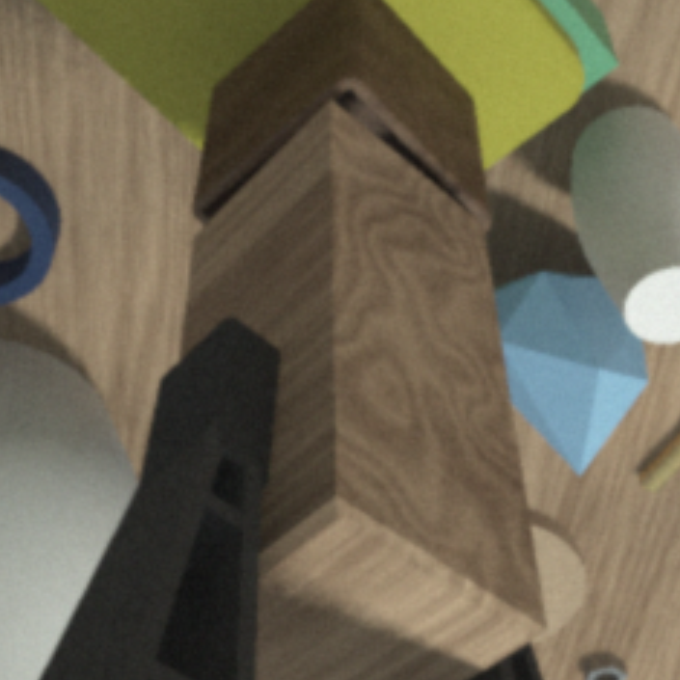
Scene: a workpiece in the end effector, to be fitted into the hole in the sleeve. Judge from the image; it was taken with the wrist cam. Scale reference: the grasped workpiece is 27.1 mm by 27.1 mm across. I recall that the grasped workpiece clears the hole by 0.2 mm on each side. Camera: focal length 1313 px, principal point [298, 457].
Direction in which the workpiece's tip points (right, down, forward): [0.01, -0.69, 0.72]
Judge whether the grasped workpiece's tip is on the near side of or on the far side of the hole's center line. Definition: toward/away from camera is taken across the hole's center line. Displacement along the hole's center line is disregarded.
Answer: Near side
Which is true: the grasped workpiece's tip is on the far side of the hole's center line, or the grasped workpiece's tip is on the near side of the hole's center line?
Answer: Near side
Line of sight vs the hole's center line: 33°
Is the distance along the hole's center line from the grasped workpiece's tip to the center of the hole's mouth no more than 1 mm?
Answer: No
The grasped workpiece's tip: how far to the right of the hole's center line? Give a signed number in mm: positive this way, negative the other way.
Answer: -0.6
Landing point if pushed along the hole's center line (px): [337, 203]
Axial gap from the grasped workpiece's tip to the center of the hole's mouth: 5.4 mm
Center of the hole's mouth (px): [341, 217]
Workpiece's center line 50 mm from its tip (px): [342, 494]
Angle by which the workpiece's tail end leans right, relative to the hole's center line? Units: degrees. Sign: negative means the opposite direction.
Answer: +1
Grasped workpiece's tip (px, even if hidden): [337, 225]
